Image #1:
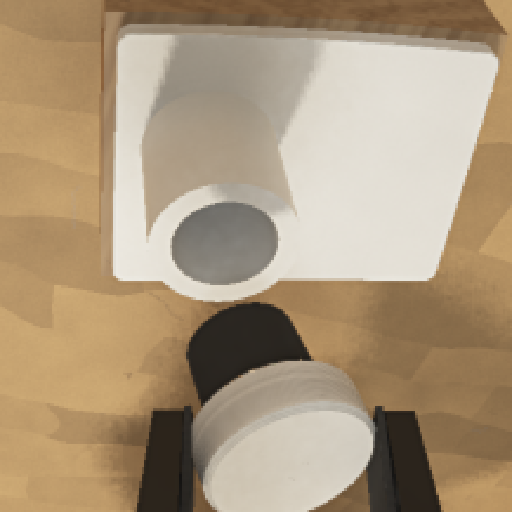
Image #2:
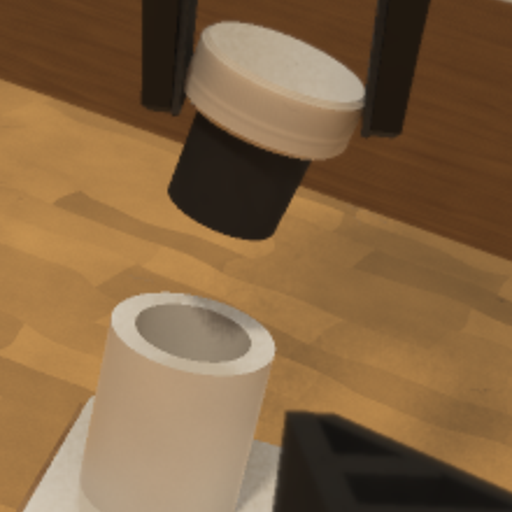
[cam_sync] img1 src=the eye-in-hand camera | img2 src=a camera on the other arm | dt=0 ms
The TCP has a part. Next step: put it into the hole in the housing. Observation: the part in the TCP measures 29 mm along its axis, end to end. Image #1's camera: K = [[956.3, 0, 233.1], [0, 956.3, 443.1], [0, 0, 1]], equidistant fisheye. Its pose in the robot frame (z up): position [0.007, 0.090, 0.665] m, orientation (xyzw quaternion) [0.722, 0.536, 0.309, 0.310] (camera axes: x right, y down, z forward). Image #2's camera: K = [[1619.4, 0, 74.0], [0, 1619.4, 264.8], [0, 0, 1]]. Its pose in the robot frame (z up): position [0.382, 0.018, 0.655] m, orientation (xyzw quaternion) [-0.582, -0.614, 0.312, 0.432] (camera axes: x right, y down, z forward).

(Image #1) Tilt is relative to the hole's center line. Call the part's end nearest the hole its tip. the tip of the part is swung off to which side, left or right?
left
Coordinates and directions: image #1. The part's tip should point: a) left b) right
b
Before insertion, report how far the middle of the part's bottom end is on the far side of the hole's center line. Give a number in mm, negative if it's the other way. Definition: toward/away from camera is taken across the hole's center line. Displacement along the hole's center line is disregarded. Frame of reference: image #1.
1.9
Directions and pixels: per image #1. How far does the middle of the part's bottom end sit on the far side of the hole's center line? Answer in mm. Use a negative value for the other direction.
1.9
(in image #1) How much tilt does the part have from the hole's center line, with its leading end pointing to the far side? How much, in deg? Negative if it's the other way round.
-1
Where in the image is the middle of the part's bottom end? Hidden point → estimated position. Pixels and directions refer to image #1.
(240, 344)
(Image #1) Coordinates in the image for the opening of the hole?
(225, 245)
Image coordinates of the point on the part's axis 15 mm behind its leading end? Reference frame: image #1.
(266, 405)
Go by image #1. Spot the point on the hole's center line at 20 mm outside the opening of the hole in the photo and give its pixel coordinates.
(236, 315)
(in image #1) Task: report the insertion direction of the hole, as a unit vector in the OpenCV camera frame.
[-0.11, -0.78, 0.62]
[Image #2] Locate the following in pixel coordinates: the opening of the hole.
(193, 332)
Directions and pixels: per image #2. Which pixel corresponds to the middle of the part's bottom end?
(221, 209)
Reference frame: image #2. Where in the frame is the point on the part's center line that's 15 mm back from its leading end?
(254, 133)
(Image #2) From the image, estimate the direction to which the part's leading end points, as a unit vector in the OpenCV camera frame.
[-0.34, 0.83, 0.45]
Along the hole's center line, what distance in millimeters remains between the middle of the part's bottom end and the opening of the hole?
25.4 mm
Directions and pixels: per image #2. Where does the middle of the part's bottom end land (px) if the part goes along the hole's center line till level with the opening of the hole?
(192, 337)
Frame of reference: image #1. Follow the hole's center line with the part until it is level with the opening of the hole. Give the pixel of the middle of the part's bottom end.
(225, 252)
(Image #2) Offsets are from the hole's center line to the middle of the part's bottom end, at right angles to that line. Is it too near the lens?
Yes
